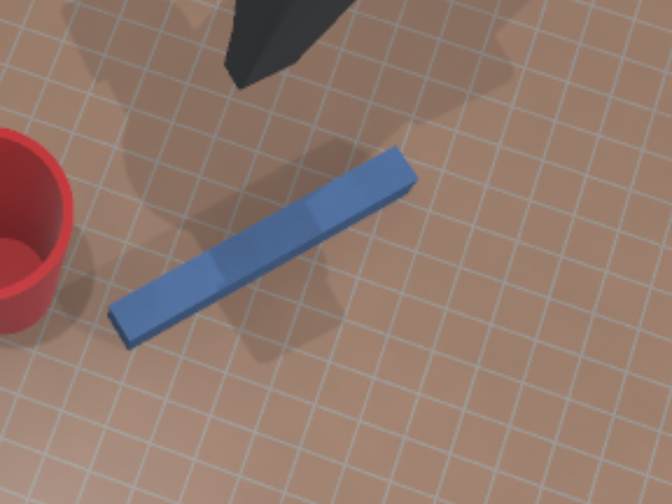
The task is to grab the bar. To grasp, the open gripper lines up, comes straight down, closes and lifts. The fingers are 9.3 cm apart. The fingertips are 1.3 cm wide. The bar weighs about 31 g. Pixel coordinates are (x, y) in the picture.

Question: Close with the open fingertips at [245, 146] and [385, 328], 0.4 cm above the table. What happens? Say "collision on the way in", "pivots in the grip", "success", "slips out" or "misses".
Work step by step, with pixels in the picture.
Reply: Way in: clear.
The fingers overlap it by 1.2 cm from their tips.
Width at the pads: 1.7 cm
Once gripped, the pads press on it head-on.
Weight: about 31 g
Center of mass: [261, 248], 2.2 cm horizontally from the middle of where it's gripped
The pads can hold that.
Answer: success
